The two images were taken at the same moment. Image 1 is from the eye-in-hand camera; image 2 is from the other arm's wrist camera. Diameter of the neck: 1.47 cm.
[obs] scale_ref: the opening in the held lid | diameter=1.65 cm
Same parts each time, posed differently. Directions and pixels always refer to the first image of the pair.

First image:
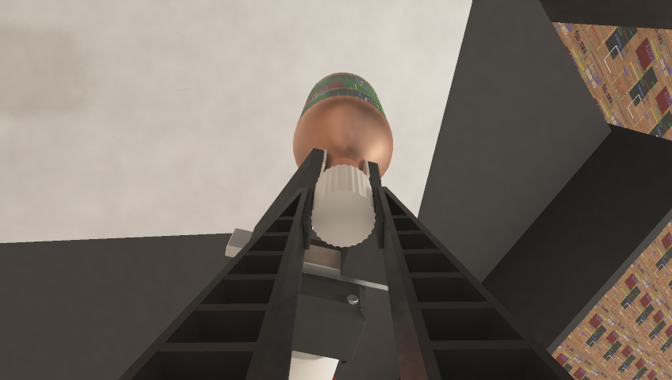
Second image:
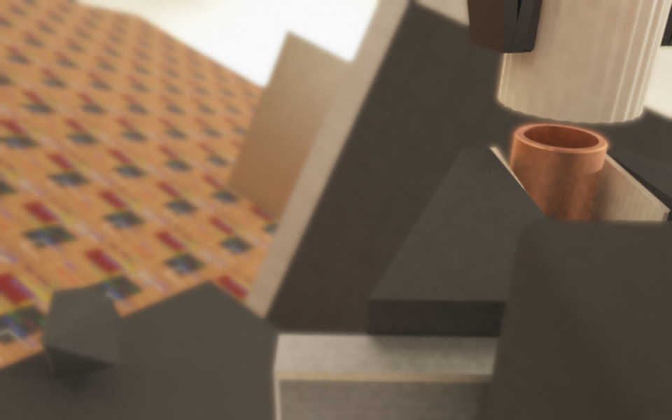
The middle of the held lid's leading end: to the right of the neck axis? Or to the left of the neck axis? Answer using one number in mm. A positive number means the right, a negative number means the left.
0.0
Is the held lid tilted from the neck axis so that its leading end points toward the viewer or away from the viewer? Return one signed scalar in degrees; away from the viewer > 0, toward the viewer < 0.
0.0
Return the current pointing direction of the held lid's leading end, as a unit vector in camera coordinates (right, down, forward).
[0.01, -0.40, 0.92]

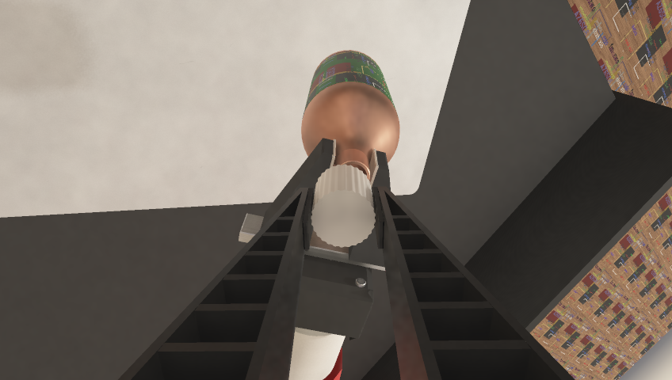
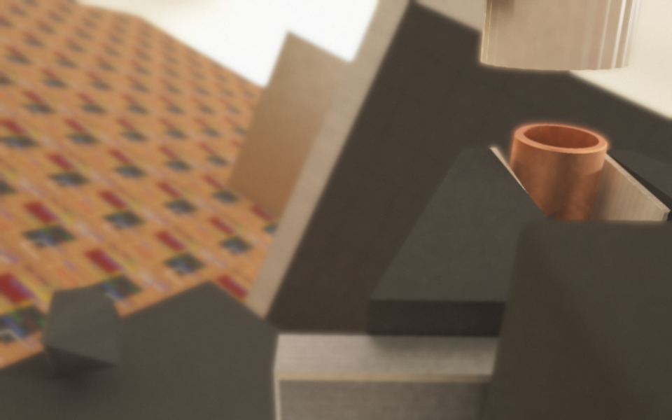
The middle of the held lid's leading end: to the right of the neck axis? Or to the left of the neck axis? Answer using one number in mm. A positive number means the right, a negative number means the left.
-4.0
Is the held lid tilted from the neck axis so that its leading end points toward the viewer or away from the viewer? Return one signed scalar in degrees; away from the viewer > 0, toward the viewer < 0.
+5.5
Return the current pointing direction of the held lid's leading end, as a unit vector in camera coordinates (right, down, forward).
[0.01, -0.40, 0.92]

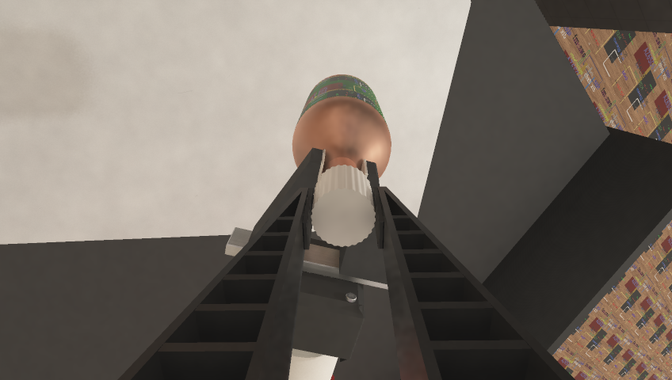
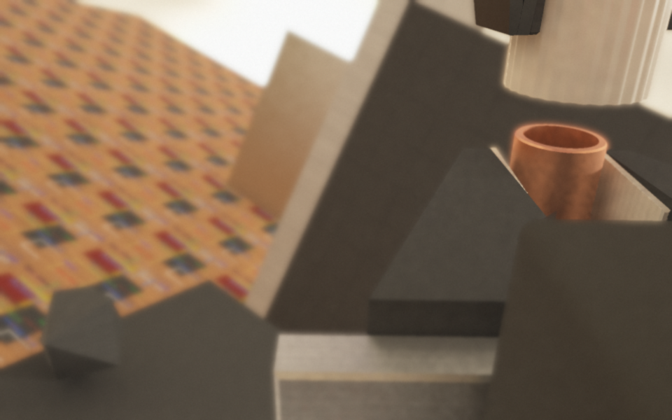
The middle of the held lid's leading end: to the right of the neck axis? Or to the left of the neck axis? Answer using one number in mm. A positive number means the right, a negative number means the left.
+0.7
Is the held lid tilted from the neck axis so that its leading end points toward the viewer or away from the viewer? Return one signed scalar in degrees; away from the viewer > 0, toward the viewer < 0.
+1.0
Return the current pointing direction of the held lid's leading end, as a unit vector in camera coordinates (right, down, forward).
[0.01, -0.38, 0.93]

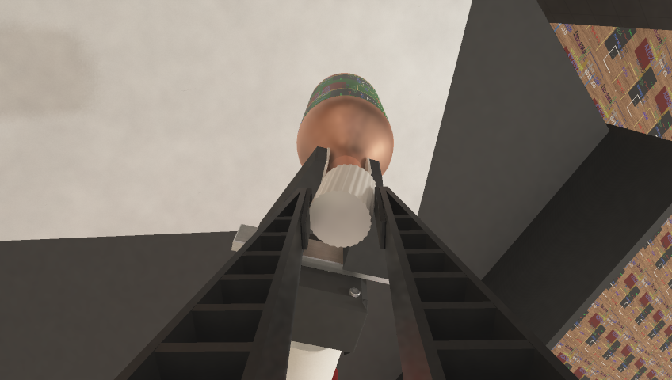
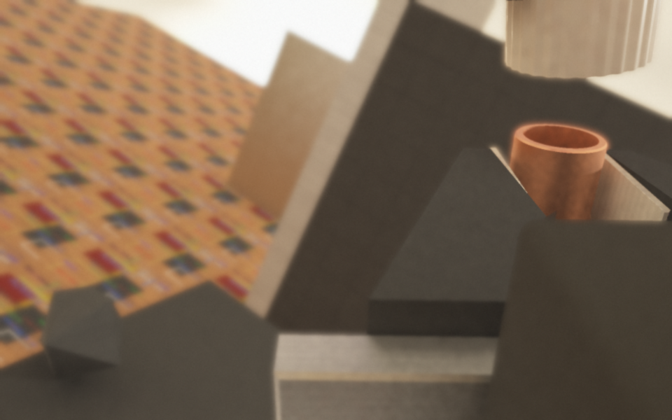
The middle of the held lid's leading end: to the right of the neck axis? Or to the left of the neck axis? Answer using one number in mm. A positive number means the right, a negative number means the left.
+1.2
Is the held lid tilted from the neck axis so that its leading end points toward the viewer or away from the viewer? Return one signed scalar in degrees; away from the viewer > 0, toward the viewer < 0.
-0.8
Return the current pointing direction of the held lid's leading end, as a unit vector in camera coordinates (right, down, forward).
[0.16, -0.41, 0.90]

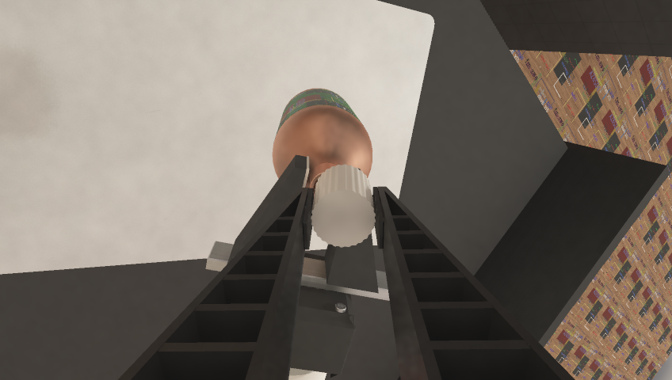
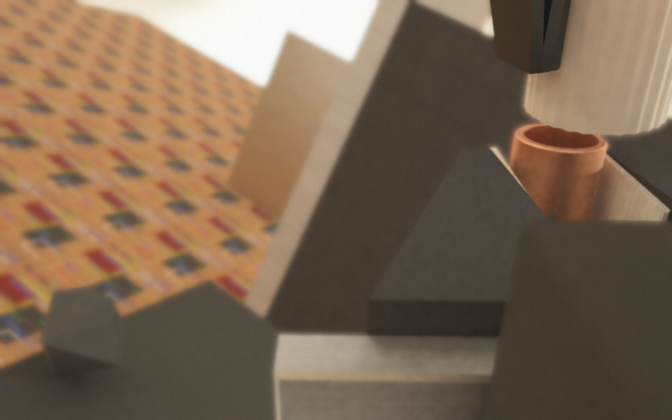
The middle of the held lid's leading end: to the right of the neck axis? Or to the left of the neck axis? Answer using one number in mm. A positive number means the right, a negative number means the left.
+5.6
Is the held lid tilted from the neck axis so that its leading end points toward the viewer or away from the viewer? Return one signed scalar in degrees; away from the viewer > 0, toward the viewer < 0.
-2.9
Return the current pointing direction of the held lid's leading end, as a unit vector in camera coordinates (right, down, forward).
[0.01, -0.40, 0.92]

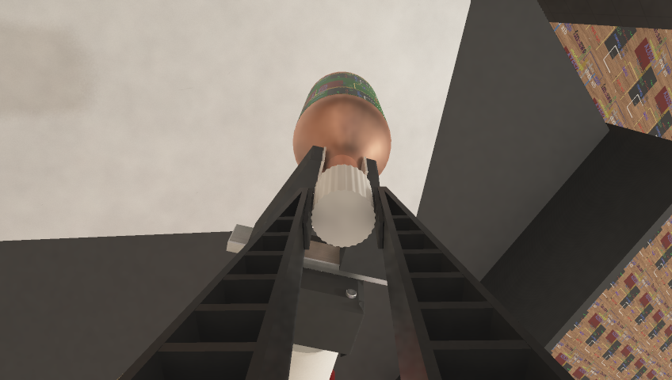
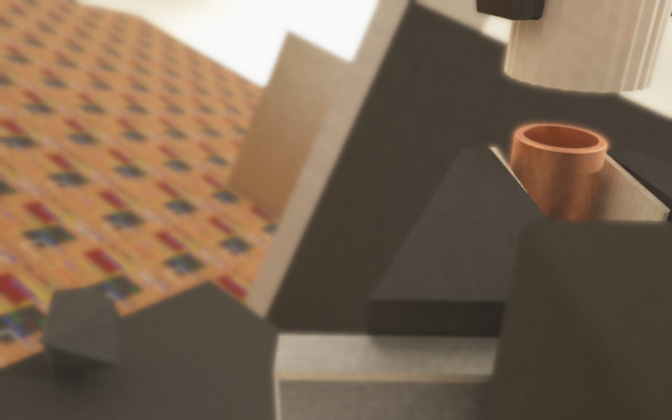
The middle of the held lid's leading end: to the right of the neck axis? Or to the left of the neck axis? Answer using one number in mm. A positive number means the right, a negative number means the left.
+0.5
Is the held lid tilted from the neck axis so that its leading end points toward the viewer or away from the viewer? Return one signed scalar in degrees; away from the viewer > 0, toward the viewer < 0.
0.0
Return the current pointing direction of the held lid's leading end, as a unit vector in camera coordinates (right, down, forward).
[0.01, -0.40, 0.92]
